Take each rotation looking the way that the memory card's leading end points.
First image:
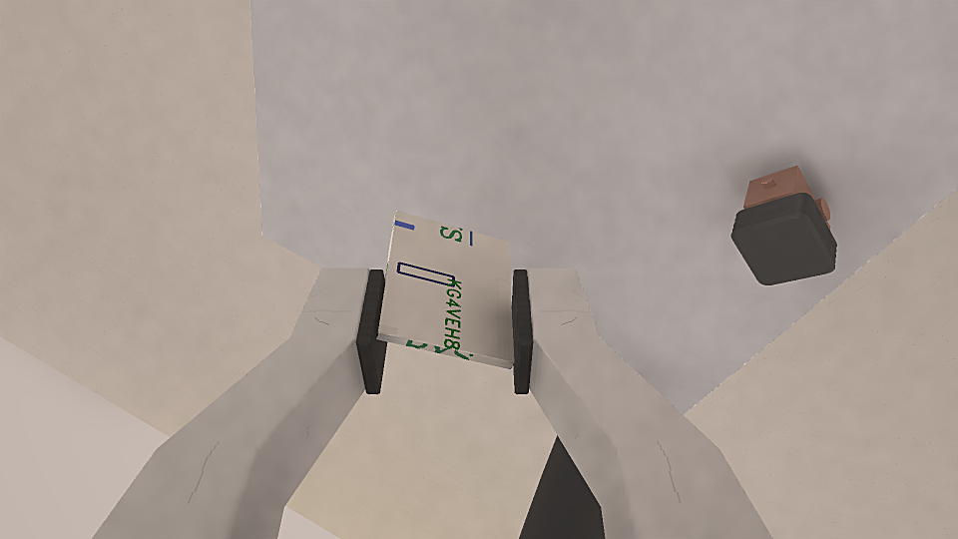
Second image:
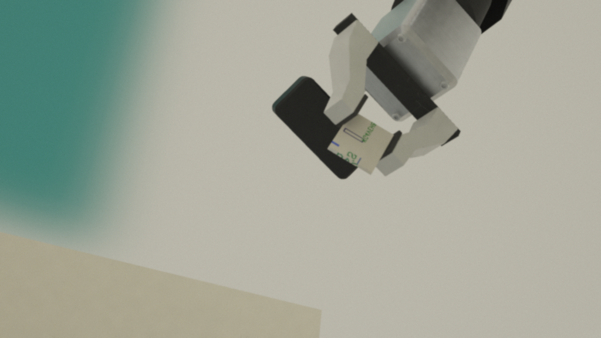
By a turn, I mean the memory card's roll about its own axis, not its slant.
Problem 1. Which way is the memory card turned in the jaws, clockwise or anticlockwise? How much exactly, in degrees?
20° clockwise
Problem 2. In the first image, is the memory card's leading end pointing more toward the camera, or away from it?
Away
